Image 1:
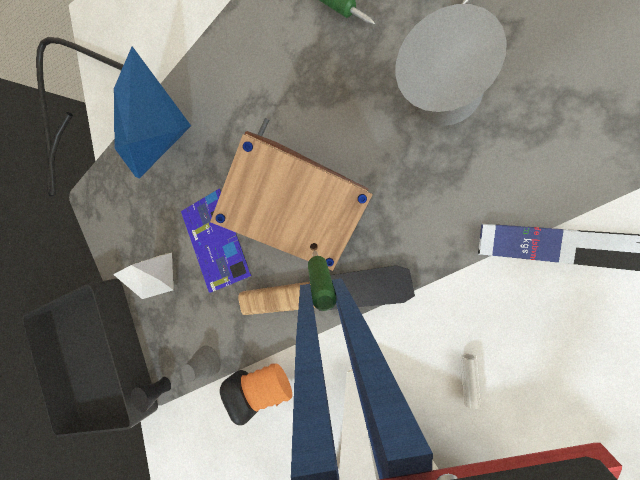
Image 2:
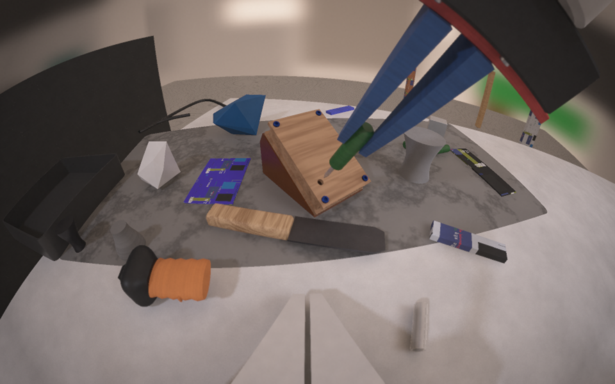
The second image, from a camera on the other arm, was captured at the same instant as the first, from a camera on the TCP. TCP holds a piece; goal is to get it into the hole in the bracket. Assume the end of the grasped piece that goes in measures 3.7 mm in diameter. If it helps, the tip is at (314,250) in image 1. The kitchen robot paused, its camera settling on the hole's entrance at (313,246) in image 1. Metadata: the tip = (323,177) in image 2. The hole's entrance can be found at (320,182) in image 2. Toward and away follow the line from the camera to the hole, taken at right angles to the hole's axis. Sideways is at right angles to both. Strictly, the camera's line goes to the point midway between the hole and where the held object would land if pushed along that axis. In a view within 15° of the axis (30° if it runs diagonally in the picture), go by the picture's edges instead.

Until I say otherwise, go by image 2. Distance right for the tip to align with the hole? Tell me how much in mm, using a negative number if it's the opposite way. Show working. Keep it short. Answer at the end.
Tip at (323,177), hole at (320,182)
Gap along the axis ≈ 7.4 mm
Pushed straight in, it lands at (320,181)
Its miss has a component of 0.2 px left
Scale that way ≈ 1.19 px/mm
Offset = 0.2 / 1.19 = 0.2 mm
Answer: 0.2
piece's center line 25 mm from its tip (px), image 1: (317,265)
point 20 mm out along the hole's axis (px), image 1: (316,257)
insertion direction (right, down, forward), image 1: [-0.06, -0.33, 0.94]
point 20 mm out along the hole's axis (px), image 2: (330,170)
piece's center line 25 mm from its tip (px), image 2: (337,162)
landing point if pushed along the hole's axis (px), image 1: (313,246)

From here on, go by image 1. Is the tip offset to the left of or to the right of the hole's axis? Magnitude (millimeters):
left, 0.1 mm
